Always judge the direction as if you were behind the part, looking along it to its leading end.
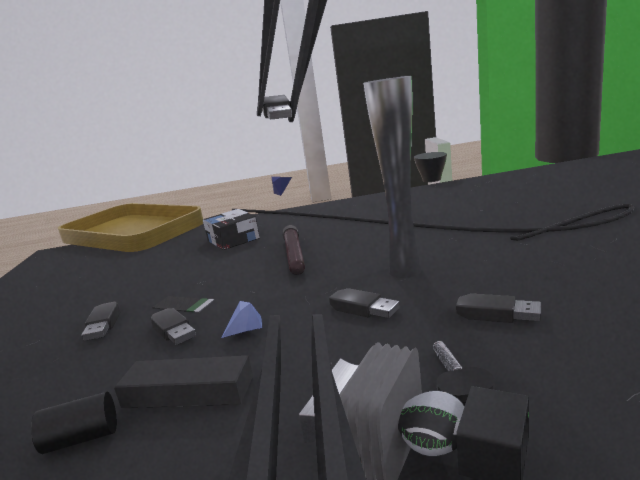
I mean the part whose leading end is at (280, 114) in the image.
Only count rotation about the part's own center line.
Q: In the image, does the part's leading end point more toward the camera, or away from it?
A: Toward
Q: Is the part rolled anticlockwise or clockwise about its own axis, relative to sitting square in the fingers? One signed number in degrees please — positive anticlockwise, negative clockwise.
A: -17
